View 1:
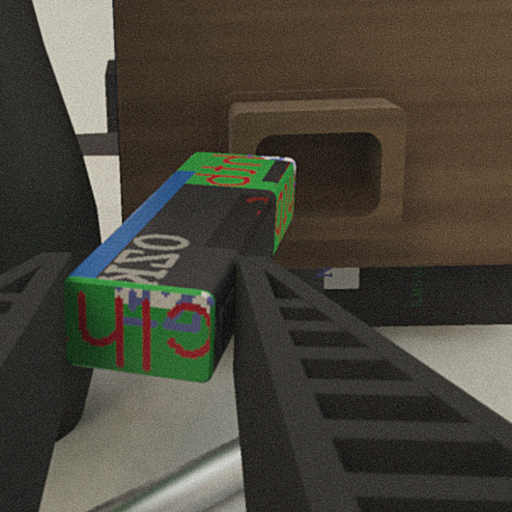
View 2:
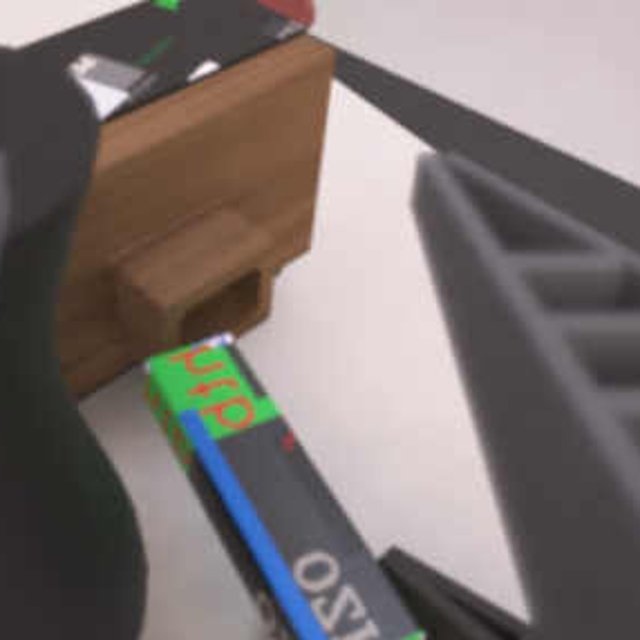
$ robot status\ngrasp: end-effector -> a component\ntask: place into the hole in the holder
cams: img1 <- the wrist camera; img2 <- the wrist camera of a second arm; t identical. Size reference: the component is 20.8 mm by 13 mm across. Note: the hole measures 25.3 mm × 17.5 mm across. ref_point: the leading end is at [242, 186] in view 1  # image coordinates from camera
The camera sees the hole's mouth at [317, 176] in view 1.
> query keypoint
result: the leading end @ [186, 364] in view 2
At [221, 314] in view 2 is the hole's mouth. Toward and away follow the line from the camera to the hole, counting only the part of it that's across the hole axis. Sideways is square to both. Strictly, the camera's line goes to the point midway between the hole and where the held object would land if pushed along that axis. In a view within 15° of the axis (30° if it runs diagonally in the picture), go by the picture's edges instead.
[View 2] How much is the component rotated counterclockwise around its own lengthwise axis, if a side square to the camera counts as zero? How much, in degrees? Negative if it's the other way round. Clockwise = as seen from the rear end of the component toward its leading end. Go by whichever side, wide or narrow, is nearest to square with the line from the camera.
-22
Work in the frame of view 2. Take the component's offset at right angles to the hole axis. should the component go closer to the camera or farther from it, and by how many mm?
farther from the camera, 7.7 mm
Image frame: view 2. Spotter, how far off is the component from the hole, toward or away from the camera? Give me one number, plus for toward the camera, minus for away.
+7.7 mm
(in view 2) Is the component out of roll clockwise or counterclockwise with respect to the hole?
clockwise
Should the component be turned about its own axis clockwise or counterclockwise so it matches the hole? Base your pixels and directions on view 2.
counterclockwise
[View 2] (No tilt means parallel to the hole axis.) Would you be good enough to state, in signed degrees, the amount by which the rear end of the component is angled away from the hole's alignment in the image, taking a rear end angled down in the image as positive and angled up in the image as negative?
+14°
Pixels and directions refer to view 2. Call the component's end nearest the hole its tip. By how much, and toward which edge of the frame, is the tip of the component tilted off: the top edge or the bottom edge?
14° toward the top edge
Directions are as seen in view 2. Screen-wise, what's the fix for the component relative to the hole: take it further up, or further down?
Take it further up on the screen.
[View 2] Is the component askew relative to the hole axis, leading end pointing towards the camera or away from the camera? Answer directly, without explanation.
away
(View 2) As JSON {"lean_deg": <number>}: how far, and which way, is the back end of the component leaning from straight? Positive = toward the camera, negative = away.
{"lean_deg": 5}
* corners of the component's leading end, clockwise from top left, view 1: [194, 153], [294, 159], [290, 219], [193, 211]
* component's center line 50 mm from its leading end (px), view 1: [177, 274]
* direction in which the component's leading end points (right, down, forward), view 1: [0.31, -0.36, 0.88]
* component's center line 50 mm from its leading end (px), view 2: [304, 564]
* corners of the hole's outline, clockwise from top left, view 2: [179, 314], [262, 262], [258, 314], [179, 366]
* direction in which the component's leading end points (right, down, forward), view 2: [-0.44, -0.62, 0.65]
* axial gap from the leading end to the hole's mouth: 5.8 mm
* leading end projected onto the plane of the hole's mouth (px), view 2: [169, 348]
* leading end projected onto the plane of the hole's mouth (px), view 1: [240, 180]
